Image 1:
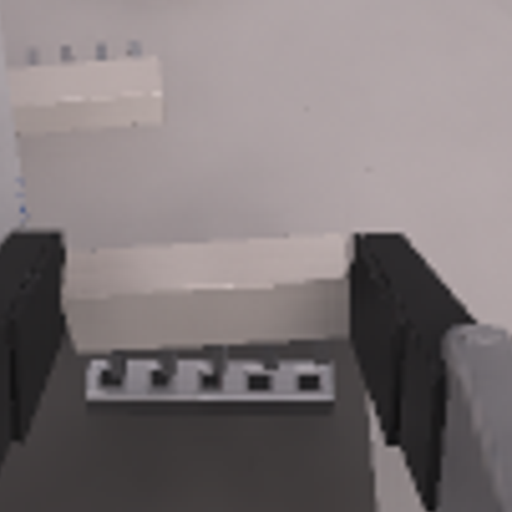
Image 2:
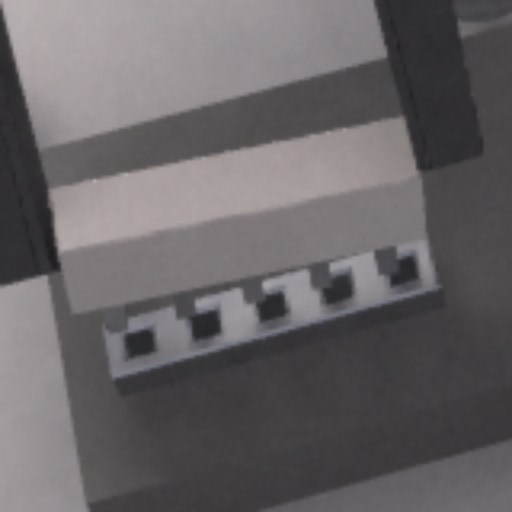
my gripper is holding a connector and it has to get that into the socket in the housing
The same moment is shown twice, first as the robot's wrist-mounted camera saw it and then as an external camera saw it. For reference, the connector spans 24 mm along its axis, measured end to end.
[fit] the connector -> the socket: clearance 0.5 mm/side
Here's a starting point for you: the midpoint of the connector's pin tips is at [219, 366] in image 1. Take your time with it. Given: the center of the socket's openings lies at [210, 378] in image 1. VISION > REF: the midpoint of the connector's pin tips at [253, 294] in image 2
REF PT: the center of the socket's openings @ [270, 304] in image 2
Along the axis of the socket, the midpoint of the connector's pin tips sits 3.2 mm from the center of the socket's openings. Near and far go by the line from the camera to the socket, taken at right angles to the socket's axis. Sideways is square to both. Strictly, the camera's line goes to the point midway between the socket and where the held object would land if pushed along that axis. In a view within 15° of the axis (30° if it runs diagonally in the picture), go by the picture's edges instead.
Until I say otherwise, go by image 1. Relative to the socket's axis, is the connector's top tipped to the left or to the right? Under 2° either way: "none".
Left
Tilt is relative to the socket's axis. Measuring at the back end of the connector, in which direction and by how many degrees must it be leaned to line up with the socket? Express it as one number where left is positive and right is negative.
-6°
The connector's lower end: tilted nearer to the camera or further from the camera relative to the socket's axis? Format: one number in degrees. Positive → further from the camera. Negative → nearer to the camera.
0
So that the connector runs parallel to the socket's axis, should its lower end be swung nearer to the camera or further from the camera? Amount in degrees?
0°
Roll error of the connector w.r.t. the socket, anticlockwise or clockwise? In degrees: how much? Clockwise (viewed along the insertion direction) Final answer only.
0°
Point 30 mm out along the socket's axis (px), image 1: [211, 251]
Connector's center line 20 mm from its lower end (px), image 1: [206, 283]
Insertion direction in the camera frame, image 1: [0.01, 0.70, 0.72]
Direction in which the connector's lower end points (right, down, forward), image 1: [0.13, 0.69, 0.71]
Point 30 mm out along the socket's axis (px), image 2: [219, 174]
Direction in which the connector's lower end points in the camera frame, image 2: [-0.06, 0.63, 0.77]
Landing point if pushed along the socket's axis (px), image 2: [258, 308]
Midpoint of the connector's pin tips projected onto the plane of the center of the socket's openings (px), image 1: [219, 378]
